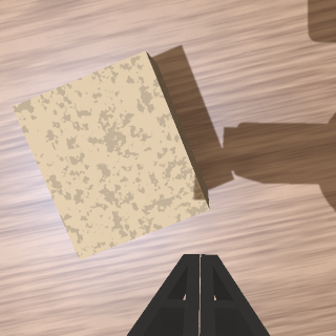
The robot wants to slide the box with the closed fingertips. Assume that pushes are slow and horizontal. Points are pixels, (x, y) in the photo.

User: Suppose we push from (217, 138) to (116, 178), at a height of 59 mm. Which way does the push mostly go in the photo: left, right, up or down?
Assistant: left

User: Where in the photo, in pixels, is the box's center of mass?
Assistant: (121, 153)

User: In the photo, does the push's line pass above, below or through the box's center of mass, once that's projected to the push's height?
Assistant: Below it

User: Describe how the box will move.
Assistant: It slides, and turns clockwise by about 25° (seen from above).
